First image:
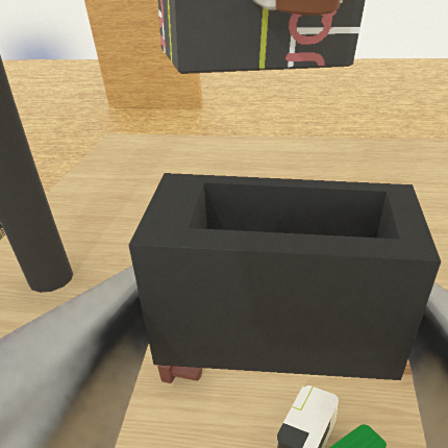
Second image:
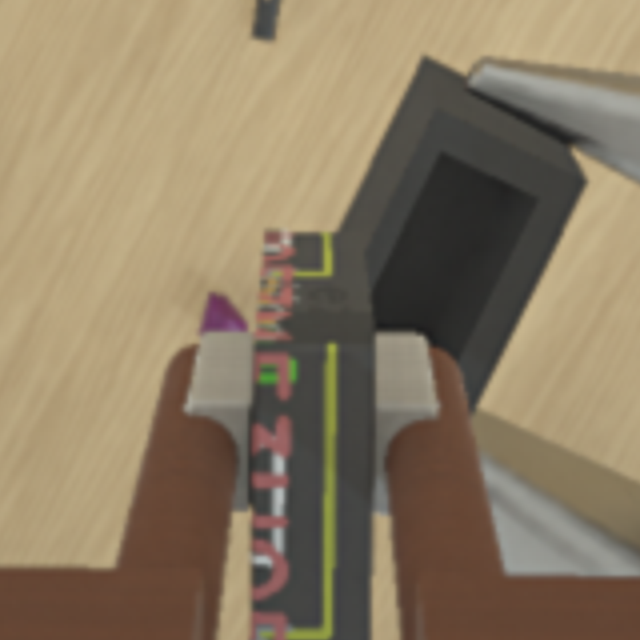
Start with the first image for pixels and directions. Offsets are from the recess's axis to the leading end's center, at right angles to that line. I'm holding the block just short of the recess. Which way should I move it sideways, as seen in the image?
Right.
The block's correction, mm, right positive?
8.3 mm
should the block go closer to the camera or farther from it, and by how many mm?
closer to the camera, 18.4 mm
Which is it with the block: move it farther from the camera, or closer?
Move it closer to the camera, 18.4 mm.
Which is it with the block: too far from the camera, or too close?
Too far from the camera, 18.4 mm.
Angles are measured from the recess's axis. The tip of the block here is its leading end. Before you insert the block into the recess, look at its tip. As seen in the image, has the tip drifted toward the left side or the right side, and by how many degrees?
The left side, 3.2 degrees
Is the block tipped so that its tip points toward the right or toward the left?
Its tip points toward the left.
